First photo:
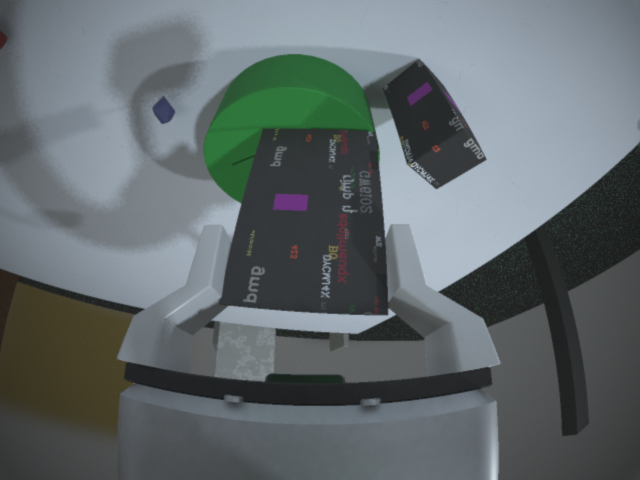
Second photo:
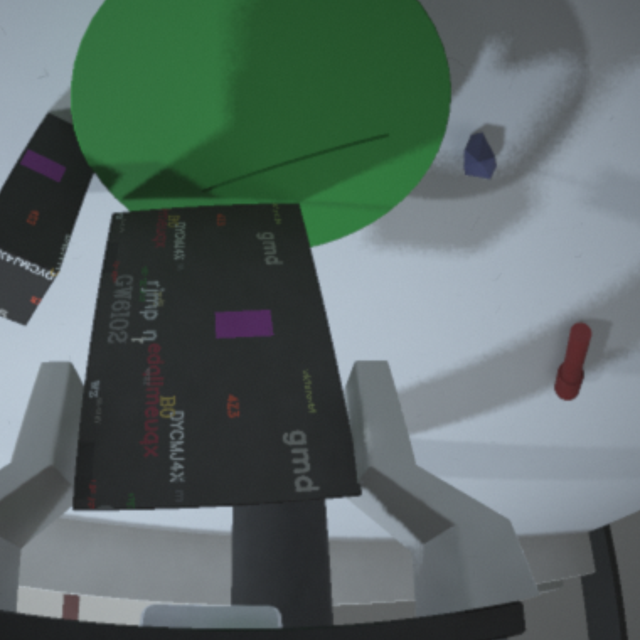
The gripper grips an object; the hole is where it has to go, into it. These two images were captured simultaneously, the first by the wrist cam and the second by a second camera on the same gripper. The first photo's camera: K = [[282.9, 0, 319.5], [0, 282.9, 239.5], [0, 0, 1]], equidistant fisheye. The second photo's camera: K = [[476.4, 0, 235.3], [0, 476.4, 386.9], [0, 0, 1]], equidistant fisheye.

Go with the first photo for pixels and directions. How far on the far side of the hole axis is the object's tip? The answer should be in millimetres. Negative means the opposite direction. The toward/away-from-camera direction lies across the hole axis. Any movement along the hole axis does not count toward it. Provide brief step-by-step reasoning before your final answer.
The first photo: tip at (318, 129), hole at (272, 148)
The second photo: tip at (205, 206), hole at (292, 161)
Let g be the gap along the axis, d the offset away from the first photo's camera, and s the offset to the right in the first photo
s ≈ 21.9 mm
In the first photo it looks -12.8 mm out along the axis: 0.67 g + 0.74 d - 0.08 s = -12.8
In the second photo it looks 8.7 mm out along the axis: 0.54 g - 0.79 d - 0.29 s = 8.7
Solving: g = 2.6 mm, d = -17.3 mm
Answer: -17.3
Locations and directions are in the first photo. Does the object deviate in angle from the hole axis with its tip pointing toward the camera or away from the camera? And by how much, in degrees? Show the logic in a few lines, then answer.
Tip at (318, 129)
50 mm back along its center line: (310, 215)
If it were straight, that would be at (318, 213)
The difference has a component of 2.0 px away from the camera
At about 1.62 px/mm, that's 2.0 / 1.62 = 1.2 mm
Its tail end leans asin(1.2 / 50) = 1° that way, so its tip points toward the camera
Answer: Toward, 1°
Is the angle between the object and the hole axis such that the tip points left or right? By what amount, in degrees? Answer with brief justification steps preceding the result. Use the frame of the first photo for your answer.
Tip at (318, 129)
50 mm back along its center line: (310, 215)
If it were straight, that would be at (318, 213)
The difference has a component of 7.8 px left
At about 2.74 px/mm, that's 7.8 / 2.74 = 2.8 mm
Its tail end leans asin(2.8 / 50) = 3° that way, so its tip points right
Answer: Right, 3°
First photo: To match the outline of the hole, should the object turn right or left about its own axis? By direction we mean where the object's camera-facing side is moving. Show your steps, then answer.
Across its tip, its midline runs from (266, 129) to (372, 132)
Matched to the hole, that would run from (272, 144) to (370, 115)
So it's rolled about 23° right
Answer: Left
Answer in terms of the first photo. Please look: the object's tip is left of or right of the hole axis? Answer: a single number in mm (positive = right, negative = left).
+21.9
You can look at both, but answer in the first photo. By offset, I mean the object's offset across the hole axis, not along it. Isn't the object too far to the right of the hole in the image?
Yes
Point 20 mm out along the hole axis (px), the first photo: (268, 176)
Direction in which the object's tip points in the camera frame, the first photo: [0.06, -0.87, 0.49]
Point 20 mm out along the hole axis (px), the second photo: (300, 204)
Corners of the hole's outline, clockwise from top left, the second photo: (204, 188), (384, 134), (385, 137), (206, 191)
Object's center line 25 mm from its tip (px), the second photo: (207, 265)
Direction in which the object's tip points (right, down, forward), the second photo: [-0.06, -0.85, 0.52]
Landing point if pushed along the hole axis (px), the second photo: (205, 200)
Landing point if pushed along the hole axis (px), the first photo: (318, 126)
